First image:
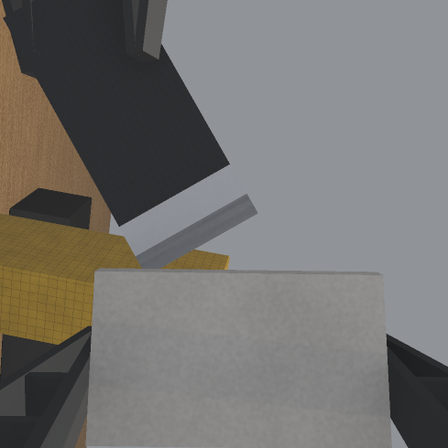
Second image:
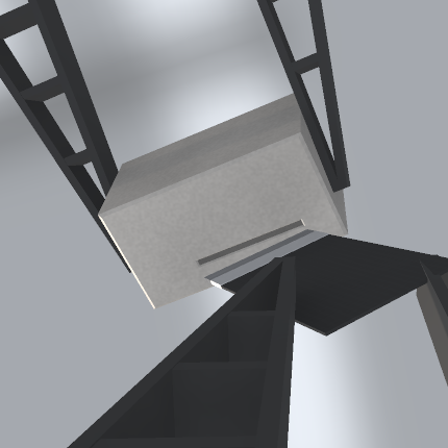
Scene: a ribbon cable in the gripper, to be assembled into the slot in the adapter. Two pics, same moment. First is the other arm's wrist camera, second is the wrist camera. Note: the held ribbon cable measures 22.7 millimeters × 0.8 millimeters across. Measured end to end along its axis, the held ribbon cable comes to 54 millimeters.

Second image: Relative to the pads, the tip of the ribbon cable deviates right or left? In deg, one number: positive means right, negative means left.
-24

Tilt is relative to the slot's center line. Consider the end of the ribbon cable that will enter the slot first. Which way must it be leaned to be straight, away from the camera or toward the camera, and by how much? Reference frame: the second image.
Toward the camera, 25°

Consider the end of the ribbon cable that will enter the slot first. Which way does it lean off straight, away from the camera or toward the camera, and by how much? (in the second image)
Away from the camera, 25°

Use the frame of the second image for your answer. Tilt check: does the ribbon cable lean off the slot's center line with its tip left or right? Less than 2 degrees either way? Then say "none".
left

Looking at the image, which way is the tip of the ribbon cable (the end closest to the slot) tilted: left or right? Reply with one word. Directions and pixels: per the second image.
left

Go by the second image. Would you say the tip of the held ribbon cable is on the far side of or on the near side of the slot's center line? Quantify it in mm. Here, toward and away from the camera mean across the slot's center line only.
2 mm to the near side

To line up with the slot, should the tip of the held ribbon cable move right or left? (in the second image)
left

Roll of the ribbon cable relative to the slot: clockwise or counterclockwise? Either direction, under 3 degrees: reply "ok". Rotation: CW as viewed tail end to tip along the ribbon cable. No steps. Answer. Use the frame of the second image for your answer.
clockwise

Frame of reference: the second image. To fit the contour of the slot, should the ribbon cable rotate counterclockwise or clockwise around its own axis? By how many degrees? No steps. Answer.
7 degrees counterclockwise

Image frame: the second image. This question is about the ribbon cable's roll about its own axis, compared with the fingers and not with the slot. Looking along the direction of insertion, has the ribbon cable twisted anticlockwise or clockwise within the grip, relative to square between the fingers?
anticlockwise

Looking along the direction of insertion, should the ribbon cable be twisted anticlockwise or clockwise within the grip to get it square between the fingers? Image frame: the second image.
clockwise
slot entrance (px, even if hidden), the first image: (216, 291)
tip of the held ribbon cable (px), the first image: (202, 244)
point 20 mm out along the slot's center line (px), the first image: (217, 184)
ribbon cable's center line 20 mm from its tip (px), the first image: (147, 147)
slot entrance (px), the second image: (249, 243)
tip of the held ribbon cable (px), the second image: (257, 254)
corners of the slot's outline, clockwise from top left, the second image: (197, 261), (301, 220), (303, 225), (199, 265)
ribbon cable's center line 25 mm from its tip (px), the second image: (310, 270)
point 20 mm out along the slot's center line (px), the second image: (244, 296)
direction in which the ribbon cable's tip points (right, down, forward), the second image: [-0.42, -0.01, 0.91]
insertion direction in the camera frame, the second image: [-0.03, -0.40, 0.92]
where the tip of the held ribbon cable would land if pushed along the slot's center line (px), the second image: (259, 234)
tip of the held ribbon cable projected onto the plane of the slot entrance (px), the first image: (201, 290)
